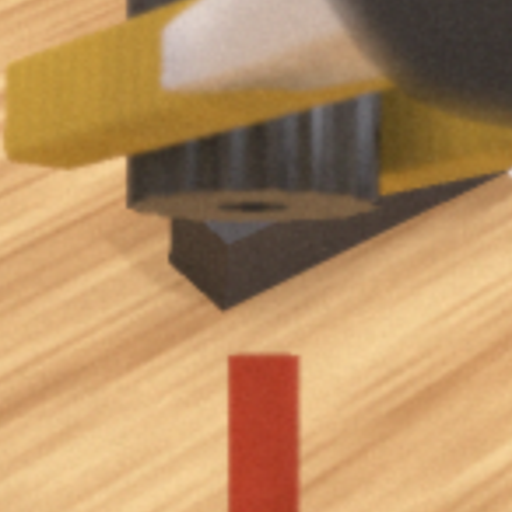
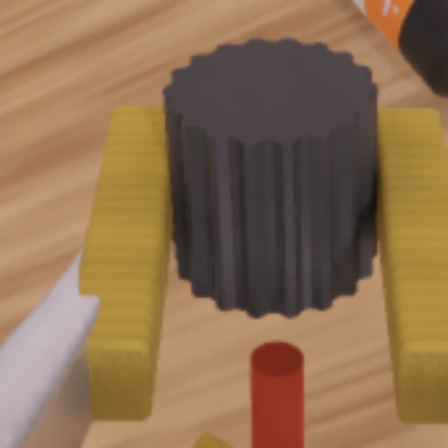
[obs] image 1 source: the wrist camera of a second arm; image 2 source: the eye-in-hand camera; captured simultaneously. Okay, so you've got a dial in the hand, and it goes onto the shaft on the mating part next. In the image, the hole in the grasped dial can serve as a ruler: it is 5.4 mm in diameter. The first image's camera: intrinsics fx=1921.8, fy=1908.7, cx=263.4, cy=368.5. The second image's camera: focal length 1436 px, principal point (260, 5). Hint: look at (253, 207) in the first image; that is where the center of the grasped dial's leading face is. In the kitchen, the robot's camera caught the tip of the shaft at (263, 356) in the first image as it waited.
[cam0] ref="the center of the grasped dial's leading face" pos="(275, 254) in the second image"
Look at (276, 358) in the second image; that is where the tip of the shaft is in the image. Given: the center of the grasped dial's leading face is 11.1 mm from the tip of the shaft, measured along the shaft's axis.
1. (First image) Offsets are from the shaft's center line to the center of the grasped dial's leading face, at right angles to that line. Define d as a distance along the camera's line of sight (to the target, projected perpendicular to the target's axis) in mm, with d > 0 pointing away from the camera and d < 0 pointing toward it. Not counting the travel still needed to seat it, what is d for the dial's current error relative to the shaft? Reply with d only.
1
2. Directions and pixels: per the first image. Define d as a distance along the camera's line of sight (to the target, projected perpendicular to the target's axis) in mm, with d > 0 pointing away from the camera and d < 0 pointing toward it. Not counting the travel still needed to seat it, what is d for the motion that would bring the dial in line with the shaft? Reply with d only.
-1
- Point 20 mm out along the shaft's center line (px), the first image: (263, 85)
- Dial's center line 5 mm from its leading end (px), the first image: (253, 139)
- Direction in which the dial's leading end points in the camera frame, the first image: [0.00, 1.00, -0.04]
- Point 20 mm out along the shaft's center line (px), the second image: (274, 178)
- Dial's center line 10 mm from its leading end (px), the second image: (272, 162)
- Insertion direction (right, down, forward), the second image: [0.01, 0.90, 0.43]
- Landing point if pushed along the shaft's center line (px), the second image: (276, 350)
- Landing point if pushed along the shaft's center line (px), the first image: (253, 356)
